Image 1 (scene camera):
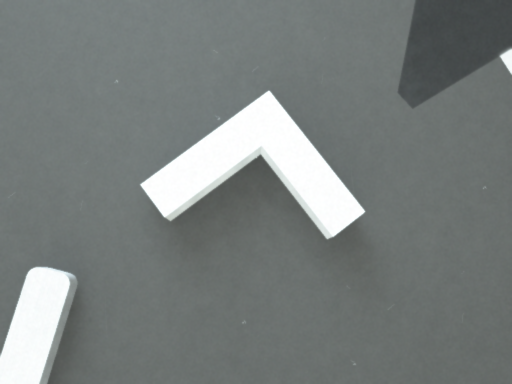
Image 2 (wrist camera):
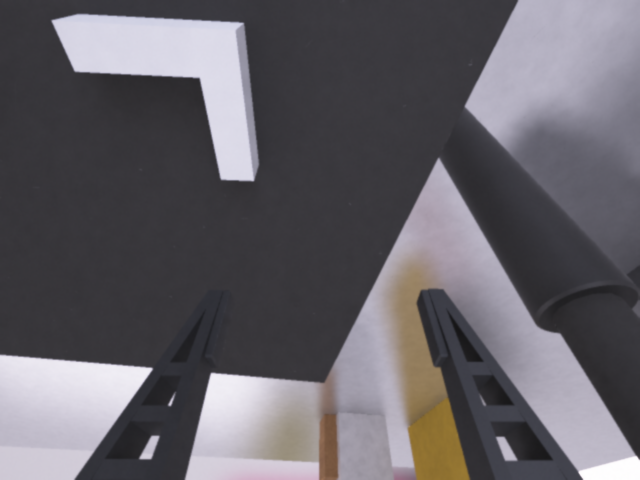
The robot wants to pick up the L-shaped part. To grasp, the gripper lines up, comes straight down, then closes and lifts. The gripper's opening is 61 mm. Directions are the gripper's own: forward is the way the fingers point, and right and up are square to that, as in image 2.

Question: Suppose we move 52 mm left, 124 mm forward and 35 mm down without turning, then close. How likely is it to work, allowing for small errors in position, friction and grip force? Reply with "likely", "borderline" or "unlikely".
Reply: unlikely

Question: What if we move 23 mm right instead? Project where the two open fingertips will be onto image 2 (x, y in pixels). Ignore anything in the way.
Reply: [302, 296] and [488, 295]

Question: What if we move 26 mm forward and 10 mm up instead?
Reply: [242, 222] and [407, 221]

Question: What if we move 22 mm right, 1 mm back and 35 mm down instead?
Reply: [305, 350] and [456, 350]

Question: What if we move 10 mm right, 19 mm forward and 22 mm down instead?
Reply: [277, 292] and [421, 291]

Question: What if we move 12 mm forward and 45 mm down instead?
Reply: [259, 333] and [391, 333]

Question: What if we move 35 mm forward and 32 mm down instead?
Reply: [262, 277] and [387, 276]

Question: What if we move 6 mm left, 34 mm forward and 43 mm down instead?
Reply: [253, 292] and [373, 291]

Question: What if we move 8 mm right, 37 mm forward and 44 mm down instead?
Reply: [282, 288] and [399, 288]
